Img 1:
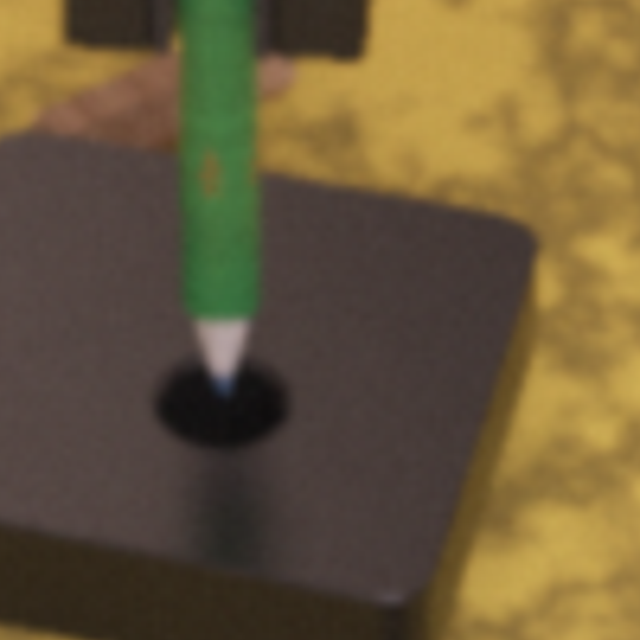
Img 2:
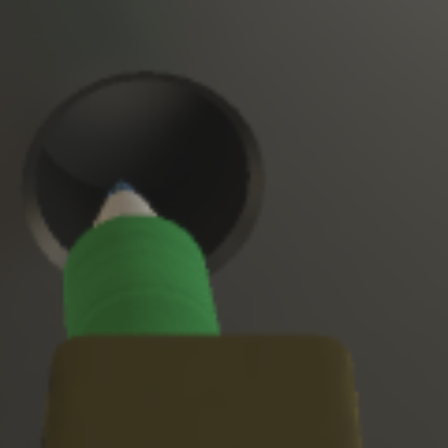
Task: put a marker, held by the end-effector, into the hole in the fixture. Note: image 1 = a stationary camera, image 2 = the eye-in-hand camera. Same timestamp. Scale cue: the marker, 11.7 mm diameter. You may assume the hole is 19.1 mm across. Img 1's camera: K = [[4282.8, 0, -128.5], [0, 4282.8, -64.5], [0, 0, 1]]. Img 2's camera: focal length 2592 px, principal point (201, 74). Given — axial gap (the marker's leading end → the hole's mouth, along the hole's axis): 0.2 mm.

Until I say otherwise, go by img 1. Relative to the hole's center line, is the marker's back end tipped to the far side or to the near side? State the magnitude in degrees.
0°

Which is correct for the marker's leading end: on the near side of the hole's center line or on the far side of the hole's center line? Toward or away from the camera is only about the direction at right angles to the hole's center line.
far side

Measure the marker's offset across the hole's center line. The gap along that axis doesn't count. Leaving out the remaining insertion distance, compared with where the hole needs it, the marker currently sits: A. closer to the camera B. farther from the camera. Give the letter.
B
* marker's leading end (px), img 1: (222, 390)
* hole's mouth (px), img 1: (221, 400)
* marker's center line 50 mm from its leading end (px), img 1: (219, 143)
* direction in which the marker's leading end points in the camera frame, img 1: [0.06, 0.79, 0.61]
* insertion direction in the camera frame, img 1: [0.06, 0.79, 0.61]
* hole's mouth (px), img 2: (143, 186)
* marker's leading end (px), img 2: (121, 188)
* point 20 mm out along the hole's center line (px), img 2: (159, 281)
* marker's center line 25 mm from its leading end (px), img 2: (139, 310)
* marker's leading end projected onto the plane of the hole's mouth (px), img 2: (121, 187)
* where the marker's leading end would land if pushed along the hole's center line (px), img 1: (222, 391)

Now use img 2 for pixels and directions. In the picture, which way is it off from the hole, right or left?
left

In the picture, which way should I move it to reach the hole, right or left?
right
